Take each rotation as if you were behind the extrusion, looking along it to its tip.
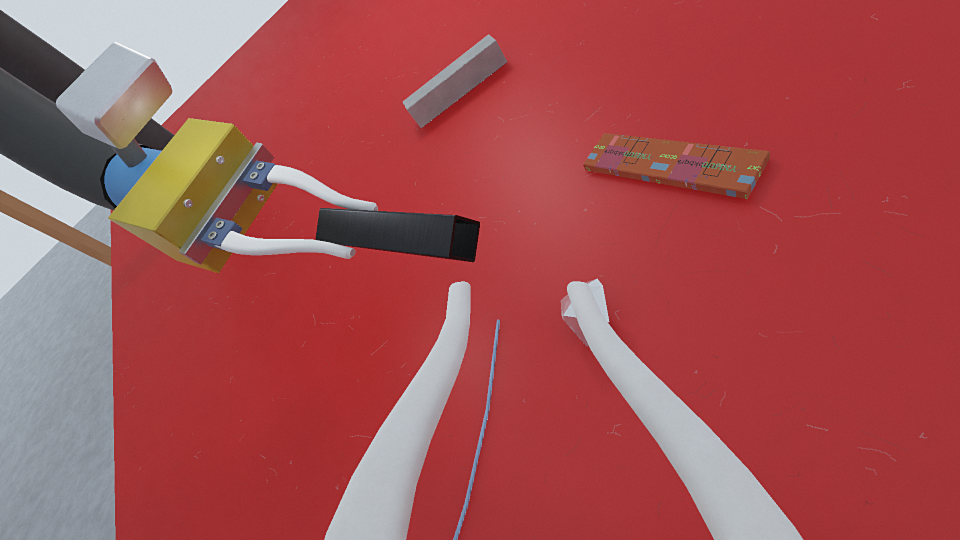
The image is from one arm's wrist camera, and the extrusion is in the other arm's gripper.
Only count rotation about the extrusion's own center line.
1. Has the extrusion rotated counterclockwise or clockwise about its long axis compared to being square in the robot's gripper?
Clockwise

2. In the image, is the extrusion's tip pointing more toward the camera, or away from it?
Toward
